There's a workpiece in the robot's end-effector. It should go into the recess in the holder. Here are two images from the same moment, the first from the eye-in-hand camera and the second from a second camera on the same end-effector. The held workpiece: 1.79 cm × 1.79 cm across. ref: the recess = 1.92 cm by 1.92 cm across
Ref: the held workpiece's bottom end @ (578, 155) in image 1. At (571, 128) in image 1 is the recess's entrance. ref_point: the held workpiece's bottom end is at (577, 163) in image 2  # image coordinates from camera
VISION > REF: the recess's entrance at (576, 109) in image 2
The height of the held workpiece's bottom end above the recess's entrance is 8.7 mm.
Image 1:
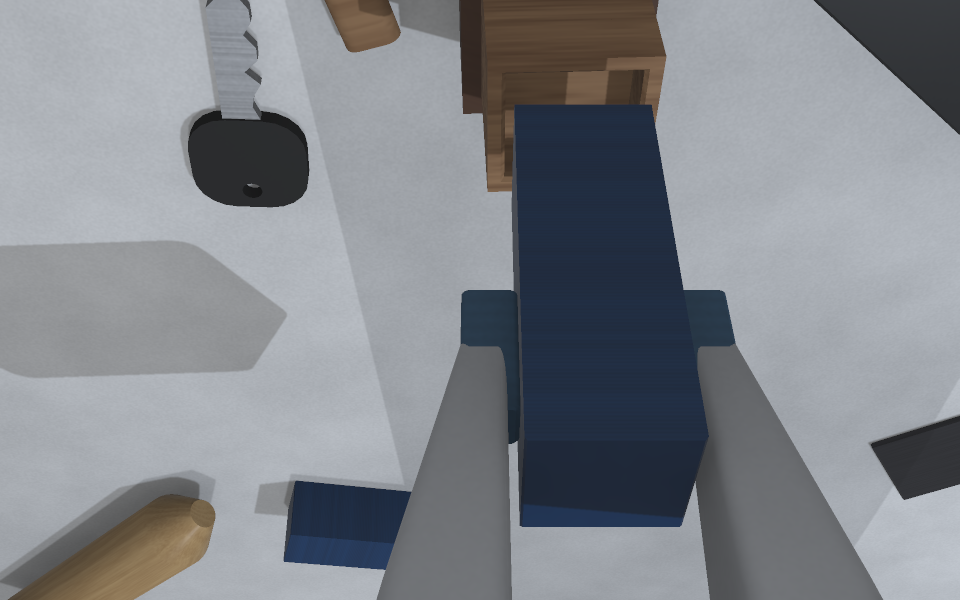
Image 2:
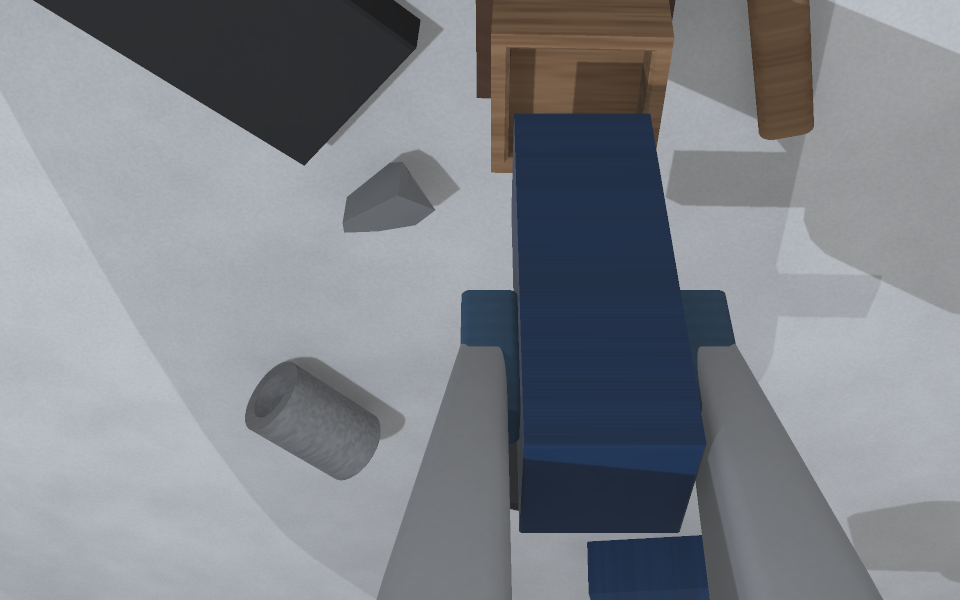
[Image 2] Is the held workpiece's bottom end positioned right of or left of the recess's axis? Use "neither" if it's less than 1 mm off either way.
neither
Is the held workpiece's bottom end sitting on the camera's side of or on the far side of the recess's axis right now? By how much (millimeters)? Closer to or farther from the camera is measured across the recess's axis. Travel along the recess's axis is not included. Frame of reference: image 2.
2.6 mm to the far side
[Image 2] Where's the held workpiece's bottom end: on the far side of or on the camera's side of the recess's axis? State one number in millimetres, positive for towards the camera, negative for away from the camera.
-2.6
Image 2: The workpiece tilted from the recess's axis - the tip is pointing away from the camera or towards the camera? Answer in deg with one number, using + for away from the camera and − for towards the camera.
-1
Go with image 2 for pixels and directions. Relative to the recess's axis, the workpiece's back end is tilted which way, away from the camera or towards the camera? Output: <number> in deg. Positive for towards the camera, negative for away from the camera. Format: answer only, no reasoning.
-1
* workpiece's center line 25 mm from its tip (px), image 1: (590, 292)
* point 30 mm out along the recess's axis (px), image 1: (594, 284)
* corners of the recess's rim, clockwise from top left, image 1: (506, 76), (645, 72), (630, 175), (504, 179)
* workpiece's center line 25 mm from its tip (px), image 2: (589, 300)
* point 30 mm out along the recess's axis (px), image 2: (581, 261)
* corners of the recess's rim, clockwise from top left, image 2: (510, 50), (652, 53), (636, 163), (508, 159)
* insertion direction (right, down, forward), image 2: [0.04, -0.75, 0.66]
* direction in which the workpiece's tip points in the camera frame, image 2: [0.00, -0.76, 0.65]
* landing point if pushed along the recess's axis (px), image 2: (576, 123)
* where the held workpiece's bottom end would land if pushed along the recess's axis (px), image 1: (571, 114)
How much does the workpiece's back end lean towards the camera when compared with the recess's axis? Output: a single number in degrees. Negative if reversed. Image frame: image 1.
1
